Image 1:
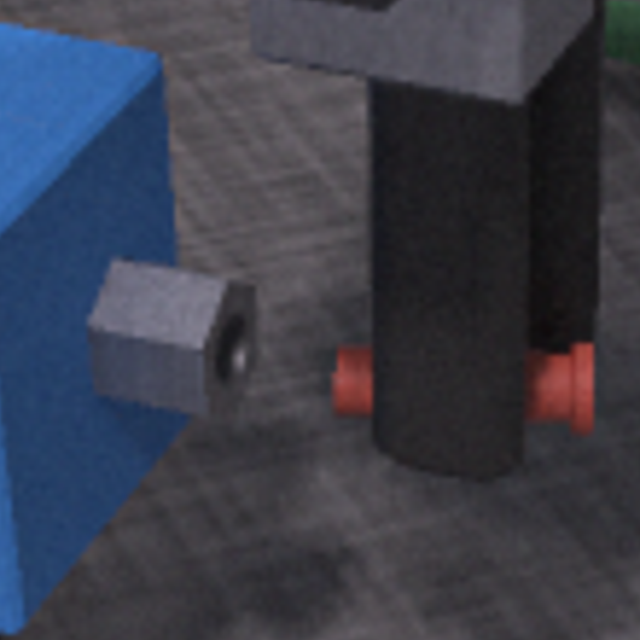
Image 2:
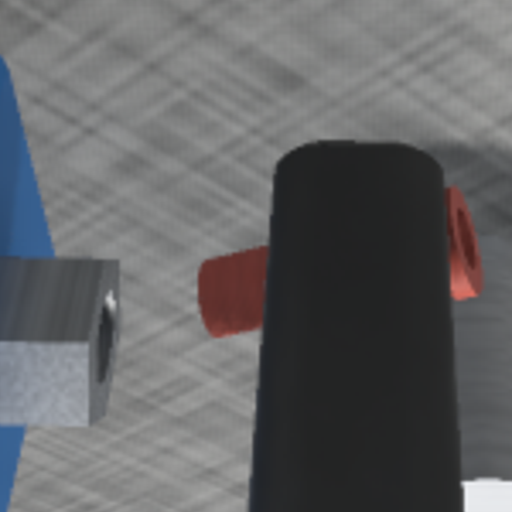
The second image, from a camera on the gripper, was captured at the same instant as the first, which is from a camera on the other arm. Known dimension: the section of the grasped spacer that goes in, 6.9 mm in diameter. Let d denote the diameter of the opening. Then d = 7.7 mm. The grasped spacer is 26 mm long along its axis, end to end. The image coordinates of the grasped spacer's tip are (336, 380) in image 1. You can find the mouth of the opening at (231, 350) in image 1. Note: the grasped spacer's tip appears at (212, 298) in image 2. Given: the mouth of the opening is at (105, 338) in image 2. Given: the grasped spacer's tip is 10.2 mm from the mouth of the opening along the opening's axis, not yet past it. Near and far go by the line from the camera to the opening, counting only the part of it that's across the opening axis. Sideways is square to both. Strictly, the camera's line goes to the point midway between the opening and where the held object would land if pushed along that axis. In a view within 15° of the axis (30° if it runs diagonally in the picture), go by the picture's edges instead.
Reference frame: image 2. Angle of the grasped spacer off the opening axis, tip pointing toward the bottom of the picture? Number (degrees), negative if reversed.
+11.6
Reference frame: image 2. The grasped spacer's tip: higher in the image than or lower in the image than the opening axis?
Higher
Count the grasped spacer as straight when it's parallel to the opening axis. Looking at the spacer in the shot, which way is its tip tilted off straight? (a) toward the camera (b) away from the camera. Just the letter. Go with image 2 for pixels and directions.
b
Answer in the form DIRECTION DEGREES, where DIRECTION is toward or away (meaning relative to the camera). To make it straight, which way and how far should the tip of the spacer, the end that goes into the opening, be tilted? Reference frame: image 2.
toward 17.9
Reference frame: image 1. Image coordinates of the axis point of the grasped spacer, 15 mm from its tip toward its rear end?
(485, 385)
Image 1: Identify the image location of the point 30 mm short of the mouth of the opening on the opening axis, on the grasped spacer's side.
(512, 408)
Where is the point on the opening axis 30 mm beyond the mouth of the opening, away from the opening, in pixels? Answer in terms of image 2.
(417, 345)
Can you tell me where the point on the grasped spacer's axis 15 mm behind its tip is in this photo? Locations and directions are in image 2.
(357, 264)
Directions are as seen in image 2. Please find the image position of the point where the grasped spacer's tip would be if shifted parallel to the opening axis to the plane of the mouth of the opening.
(108, 295)
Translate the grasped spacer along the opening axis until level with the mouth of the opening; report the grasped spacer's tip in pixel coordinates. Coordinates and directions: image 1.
(243, 361)
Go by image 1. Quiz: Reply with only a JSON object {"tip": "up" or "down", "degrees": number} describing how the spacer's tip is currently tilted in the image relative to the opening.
{"tip": "down", "degrees": 9.7}
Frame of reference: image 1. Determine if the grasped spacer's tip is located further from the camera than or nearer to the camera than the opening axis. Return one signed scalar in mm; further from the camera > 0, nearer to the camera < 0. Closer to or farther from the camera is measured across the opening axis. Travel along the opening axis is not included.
+3.6
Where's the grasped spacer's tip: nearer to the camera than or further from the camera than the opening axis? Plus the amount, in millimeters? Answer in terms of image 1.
3.6 mm further
